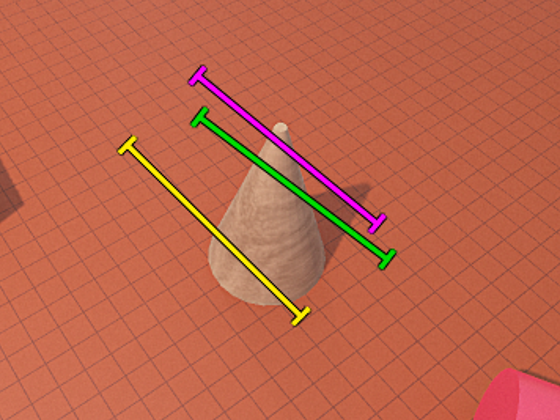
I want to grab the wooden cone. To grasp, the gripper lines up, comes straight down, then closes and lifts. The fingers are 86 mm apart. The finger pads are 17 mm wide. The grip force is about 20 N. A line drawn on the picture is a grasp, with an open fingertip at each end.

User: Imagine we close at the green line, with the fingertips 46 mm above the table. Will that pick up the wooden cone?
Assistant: Yes
